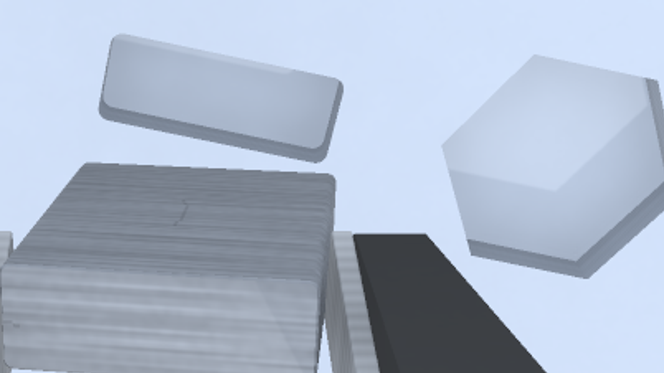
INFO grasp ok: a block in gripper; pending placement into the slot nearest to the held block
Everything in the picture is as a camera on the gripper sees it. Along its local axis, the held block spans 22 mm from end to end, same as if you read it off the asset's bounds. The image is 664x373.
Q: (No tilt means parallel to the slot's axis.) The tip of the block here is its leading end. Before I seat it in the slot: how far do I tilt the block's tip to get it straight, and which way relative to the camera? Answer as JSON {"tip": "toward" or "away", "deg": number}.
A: {"tip": "toward", "deg": 2}
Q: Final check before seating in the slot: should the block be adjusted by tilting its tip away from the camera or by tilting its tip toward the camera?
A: It should be adjusted by tilting its tip 2° toward the camera.
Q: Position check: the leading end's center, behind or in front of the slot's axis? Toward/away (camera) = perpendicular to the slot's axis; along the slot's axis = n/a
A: behind
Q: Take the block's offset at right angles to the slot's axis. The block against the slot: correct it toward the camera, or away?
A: toward the camera
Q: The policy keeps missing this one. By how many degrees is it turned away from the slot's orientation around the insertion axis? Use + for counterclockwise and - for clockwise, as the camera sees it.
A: 11°
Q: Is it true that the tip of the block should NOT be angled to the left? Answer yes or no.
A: no
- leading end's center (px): (206, 211)
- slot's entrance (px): (220, 99)
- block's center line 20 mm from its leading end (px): (162, 313)
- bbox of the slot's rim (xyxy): [96, 31, 346, 165]
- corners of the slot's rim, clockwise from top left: (112, 31), (346, 80), (324, 165), (96, 118)
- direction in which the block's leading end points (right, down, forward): [0.15, -0.35, 0.92]
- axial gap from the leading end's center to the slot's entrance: 14.5 mm
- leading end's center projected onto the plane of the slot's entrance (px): (209, 152)
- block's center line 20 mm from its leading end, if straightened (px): (200, 326)
